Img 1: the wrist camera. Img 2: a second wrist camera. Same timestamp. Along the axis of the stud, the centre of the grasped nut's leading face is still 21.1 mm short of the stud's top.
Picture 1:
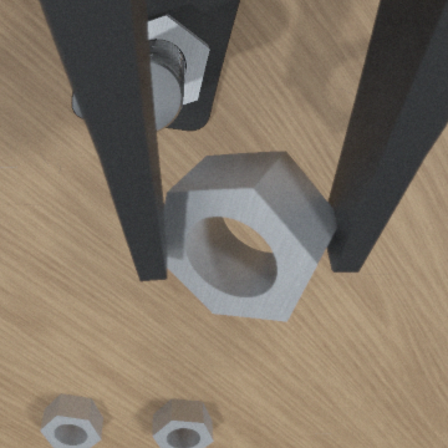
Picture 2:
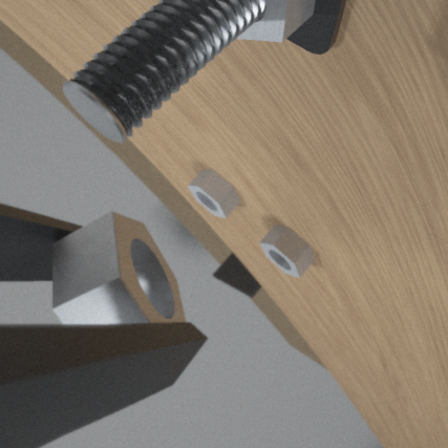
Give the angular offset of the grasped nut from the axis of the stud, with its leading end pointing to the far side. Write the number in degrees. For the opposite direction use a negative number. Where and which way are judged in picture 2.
-26
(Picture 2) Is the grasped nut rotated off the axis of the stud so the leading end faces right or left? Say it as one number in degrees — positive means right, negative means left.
17
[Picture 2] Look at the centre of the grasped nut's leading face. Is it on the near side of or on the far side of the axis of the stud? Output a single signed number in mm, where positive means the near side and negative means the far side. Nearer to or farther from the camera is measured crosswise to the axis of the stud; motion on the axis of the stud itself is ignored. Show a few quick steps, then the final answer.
Picture 2: leading end at [154, 278], stud at [92, 114]
Picture 1: leading end at [261, 216], stud at [141, 98]
Let g be the gap along the axis, d the offset away from picture 2's camera, and s the offset to the right in picture 2
s ≈ 43.1 mm
In picture 2 it looks 19.4 mm out along the axis: 0.97 g + 0.23 d - 0.05 s = 19.4
In picture 1 it looks 17.8 mm out along the axis: 0.22 g + 0.95 d + 0.22 s = 17.8
Solving: g = 21.3 mm, d = 3.8 mm
Answer: -3.8
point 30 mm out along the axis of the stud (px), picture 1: [130, 125]
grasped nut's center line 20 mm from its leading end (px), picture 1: [230, 258]
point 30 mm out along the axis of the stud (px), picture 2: [14, 195]
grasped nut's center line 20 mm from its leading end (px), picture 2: [95, 304]
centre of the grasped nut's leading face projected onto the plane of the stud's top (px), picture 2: [204, 223]
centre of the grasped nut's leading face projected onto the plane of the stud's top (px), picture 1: [252, 186]
